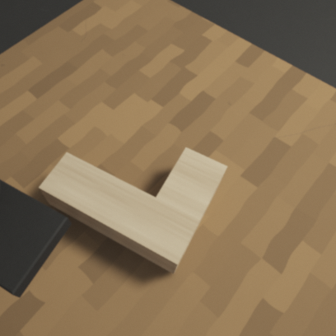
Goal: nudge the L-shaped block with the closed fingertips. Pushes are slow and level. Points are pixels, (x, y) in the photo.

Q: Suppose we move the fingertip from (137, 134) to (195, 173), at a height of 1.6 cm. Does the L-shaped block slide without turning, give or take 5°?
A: No.
